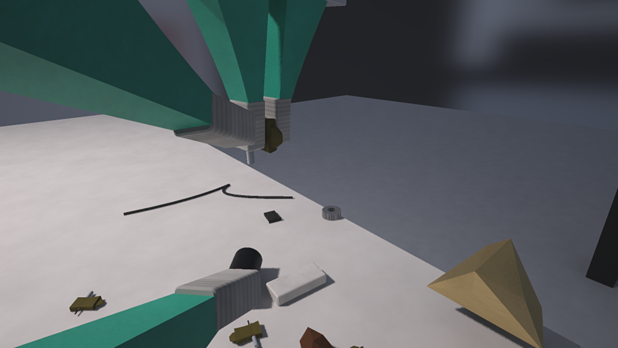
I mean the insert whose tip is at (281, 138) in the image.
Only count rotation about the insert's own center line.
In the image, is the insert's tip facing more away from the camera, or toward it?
Toward
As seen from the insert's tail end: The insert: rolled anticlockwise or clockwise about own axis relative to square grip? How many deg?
Clockwise, 6 degrees
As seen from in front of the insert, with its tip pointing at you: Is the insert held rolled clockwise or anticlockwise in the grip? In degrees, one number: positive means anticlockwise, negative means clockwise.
6
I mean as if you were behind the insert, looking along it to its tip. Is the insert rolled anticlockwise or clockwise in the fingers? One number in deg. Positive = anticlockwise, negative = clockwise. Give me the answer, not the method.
-6
